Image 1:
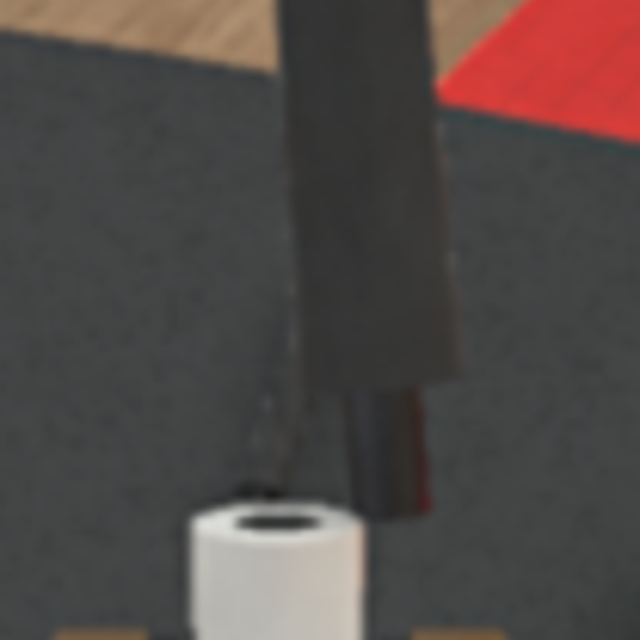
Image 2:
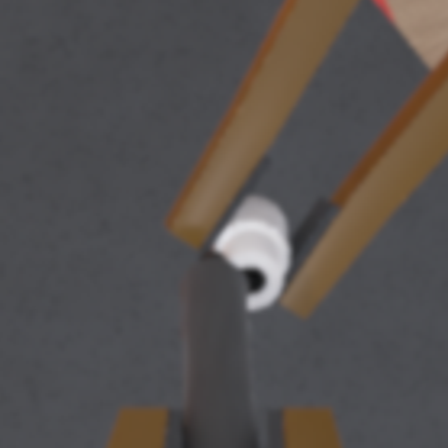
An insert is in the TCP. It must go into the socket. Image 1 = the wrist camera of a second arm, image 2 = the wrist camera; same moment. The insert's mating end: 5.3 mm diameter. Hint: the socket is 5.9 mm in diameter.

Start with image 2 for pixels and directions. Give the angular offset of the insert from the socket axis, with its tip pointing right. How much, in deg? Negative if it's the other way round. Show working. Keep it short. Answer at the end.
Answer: Tip at (213, 262)
50 mm back along its center line: (220, 431)
If it were straight, that would be at (202, 412)
The difference has a component of 18.6 px right
At about 7.38 px/mm, that's 18.6 / 7.38 = 2.5 mm
Its rear end leans asin(2.5 / 50) = 3° that way, so its tip points left
=> -3
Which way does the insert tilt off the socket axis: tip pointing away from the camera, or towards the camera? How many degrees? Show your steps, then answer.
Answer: Tip at (213, 262)
50 mm back along its center line: (220, 431)
If it were straight, that would be at (202, 412)
The difference has a component of 19.8 px away from the camera
At about 6.25 px/mm, that's 19.8 / 6.25 = 3.2 mm
Its rear end leans asin(3.2 / 50) = 4° that way, so its tip points towards the camera
=> towards, 4°
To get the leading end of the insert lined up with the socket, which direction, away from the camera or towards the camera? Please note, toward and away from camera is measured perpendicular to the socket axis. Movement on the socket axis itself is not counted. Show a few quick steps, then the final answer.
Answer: Image 2: tip at (213, 262), socket at (250, 280)
Image 1: tip at (390, 514), socket at (277, 522)
Let g be the gap along the axis, d the offset away from image 2's camera, and s the offset to the right in image 2
s ≈ -6.7 mm
In image 2 it looks -3.2 mm out along the axis: 0.42 g + 0.91 d + 0.04 s = -3.2
In image 1 it looks 0.5 mm out along the axis: 0.98 g + 0.17 d - 0.11 s = 0.5
Solving: g = 0.3 mm, d = -3.4 mm
=> away
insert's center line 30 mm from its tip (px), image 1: (356, 62)
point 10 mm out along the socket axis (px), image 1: (277, 373)
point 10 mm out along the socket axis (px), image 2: (250, 305)
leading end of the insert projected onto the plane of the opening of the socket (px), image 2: (213, 261)
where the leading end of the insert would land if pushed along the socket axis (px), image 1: (390, 520)
